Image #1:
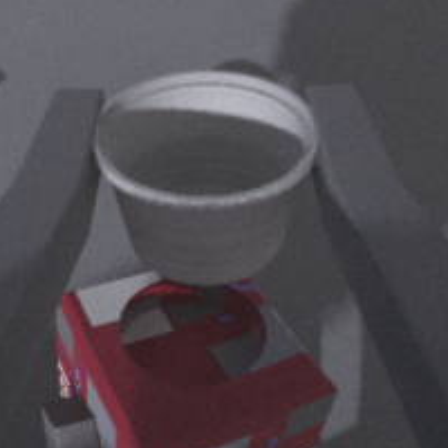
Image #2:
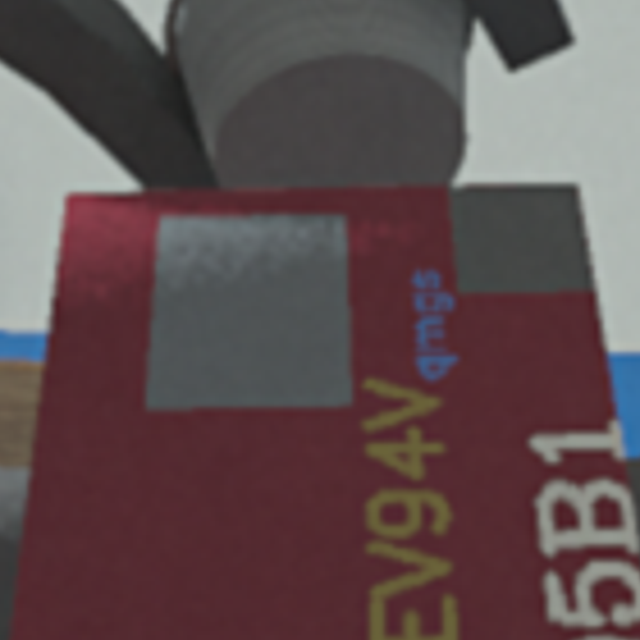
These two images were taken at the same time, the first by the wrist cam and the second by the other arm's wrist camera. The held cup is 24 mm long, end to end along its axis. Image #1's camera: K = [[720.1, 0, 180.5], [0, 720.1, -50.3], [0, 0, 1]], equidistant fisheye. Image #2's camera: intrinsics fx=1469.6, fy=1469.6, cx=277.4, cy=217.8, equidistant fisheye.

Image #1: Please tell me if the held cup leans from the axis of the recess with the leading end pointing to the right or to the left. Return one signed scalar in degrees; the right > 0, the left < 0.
+6
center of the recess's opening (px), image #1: (193, 328)
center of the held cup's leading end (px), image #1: (206, 230)
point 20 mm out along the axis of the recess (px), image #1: (201, 264)
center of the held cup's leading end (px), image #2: (341, 153)
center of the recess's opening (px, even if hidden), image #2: (344, 357)
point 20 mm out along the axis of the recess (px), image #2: (340, 207)
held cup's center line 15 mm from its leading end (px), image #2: (327, 68)
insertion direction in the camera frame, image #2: [-0.01, 0.74, -0.67]
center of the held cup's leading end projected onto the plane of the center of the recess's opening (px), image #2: (348, 360)
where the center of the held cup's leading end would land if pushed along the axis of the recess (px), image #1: (193, 326)

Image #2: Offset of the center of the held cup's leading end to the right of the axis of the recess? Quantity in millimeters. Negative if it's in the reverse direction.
+0.3

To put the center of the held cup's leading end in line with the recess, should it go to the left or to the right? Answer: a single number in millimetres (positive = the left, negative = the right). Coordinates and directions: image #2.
+0.3
